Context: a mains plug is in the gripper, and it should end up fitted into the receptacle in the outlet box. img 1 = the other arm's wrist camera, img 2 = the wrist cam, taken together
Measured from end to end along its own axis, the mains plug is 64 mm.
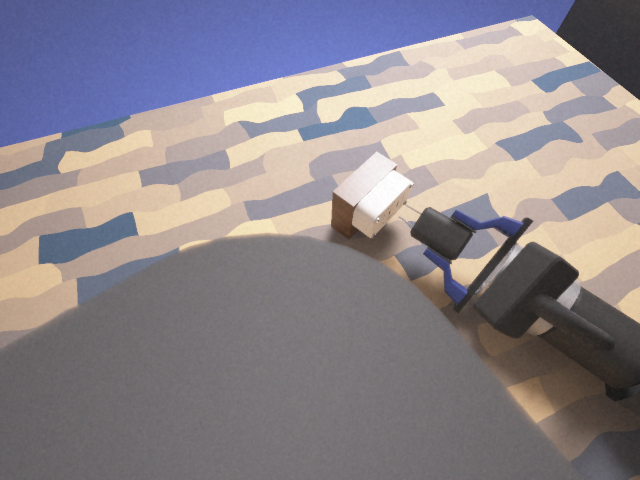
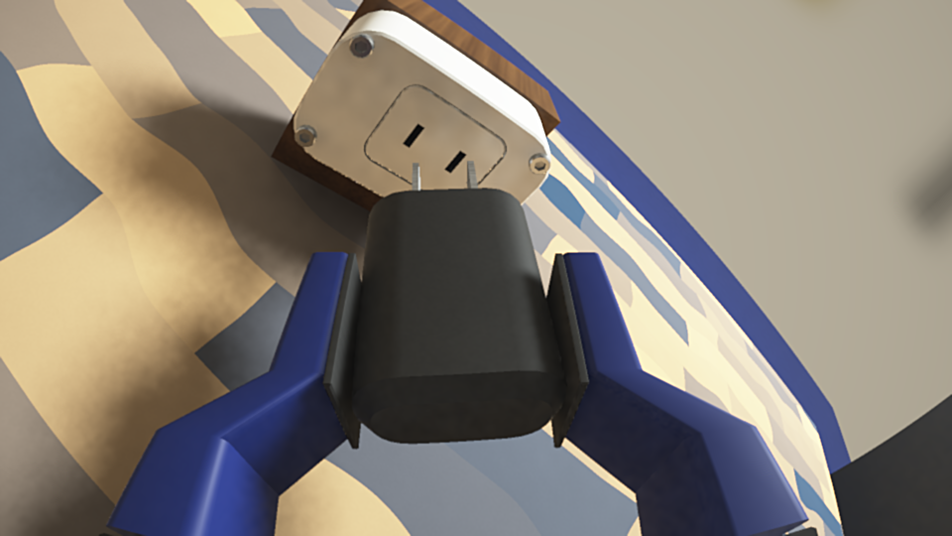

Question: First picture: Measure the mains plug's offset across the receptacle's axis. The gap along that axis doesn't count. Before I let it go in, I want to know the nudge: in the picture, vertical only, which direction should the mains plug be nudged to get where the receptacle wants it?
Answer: Down

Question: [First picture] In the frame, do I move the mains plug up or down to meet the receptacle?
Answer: down

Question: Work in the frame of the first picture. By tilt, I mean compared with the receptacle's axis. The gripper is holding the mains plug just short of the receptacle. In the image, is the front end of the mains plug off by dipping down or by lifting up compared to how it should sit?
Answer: down

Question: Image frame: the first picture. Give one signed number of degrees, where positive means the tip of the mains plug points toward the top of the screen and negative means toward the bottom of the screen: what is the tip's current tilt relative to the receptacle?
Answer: -3.8

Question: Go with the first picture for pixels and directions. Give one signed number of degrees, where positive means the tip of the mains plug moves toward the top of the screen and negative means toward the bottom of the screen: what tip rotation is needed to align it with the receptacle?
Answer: 3.8

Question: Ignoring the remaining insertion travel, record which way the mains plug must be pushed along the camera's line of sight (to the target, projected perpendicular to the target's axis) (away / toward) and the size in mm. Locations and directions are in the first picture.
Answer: Toward, 1.8 mm

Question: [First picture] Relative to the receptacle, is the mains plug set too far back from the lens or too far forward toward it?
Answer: Too far back from the lens, 1.8 mm.

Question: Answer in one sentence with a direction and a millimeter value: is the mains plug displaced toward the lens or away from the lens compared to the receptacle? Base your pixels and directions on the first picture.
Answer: It is displaced 1.8 mm away from the lens.

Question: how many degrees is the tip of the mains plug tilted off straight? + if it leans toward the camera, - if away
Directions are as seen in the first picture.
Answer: +2.5°

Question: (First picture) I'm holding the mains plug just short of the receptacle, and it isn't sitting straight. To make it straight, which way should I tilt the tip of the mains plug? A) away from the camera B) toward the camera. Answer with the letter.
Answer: A

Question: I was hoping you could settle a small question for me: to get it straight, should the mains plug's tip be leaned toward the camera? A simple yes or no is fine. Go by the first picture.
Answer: No
